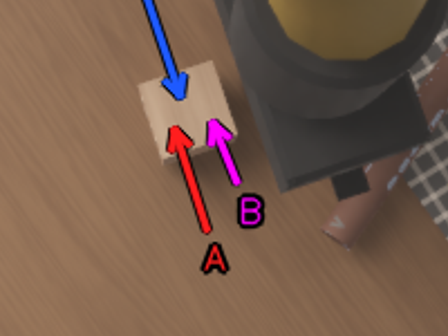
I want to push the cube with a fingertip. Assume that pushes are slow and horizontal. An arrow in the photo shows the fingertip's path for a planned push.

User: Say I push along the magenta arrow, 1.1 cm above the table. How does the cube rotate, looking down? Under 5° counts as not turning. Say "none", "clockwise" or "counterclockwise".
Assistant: counterclockwise
